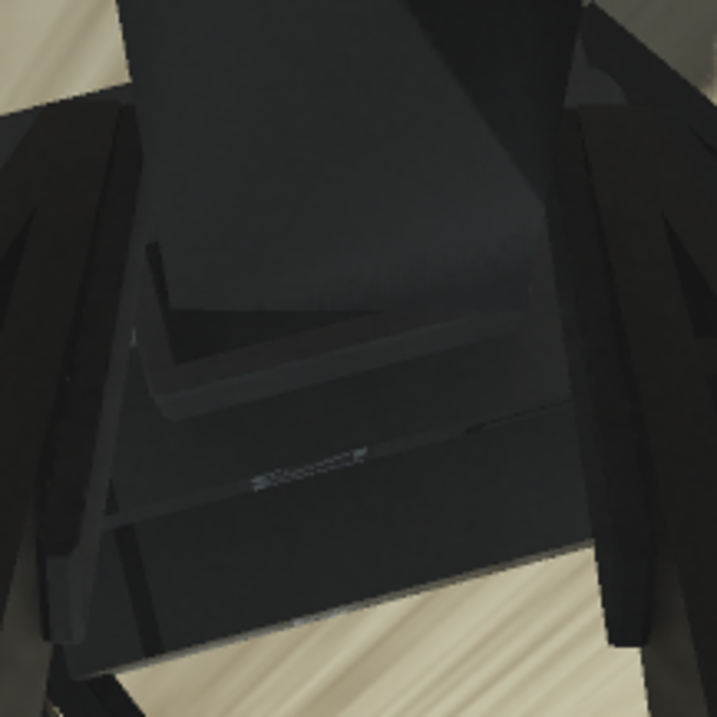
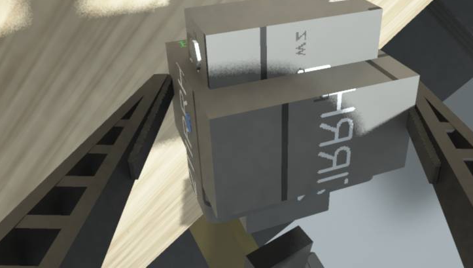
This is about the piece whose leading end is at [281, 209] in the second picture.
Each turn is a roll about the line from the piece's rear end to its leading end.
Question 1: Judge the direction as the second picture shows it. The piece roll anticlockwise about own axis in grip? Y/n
yes
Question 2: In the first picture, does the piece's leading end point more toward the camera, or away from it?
toward
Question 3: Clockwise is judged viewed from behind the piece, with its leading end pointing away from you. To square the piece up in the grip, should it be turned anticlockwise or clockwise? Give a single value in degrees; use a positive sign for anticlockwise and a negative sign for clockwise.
-24
